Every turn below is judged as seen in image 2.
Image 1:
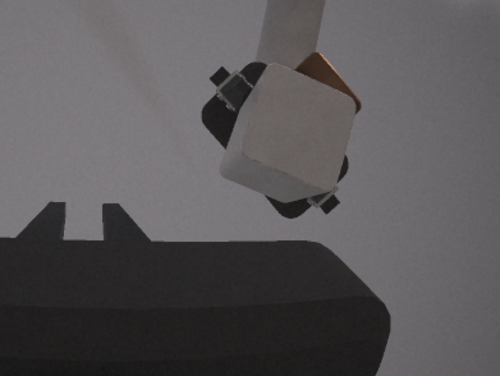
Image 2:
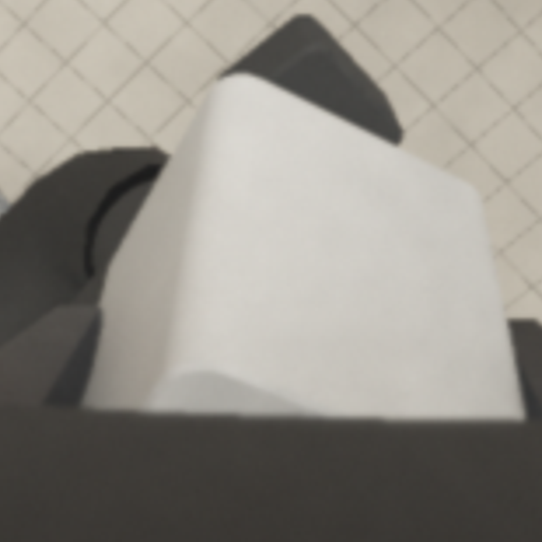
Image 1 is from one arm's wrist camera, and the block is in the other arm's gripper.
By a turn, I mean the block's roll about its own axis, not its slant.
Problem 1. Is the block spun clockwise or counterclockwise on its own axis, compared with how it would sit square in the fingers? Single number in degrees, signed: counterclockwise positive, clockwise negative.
-28
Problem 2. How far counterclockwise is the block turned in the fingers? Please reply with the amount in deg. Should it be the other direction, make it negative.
-28
